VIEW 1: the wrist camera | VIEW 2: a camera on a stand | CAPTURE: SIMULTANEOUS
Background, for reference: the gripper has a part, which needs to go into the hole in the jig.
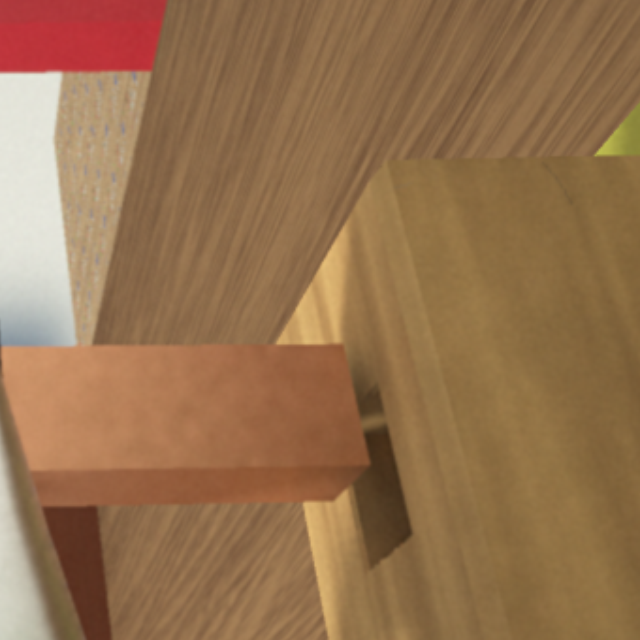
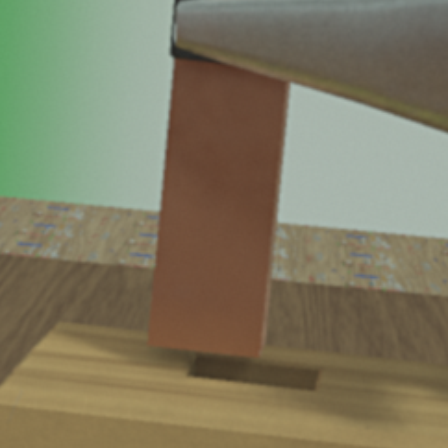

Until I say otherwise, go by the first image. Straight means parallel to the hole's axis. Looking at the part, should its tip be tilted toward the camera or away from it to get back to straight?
toward

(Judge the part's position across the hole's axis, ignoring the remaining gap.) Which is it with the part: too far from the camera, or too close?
Too far from the camera, 1.8 mm.

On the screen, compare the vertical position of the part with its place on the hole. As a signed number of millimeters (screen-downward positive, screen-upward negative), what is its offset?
-6.6 mm

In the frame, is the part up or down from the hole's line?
It's up from the line in the frame.

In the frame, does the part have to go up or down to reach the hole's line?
It has to go down in the frame.
